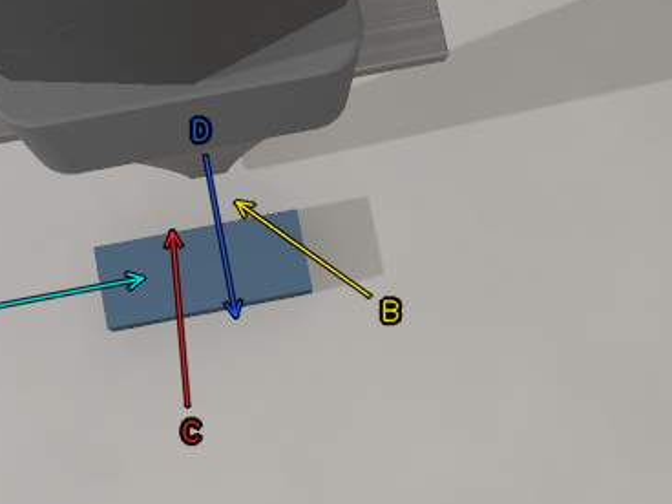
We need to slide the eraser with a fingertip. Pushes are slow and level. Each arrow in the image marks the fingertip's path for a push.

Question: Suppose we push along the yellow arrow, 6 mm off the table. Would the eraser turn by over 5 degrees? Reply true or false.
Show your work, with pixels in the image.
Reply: The push goes from (369, 295) to (237, 202).
In the image, it goes mostly left.
The center of mass is at (204, 271).
The push's line passes above the center of mass.
Pushing left, above the center of mass, turns it counterclockwise.
Answer: true
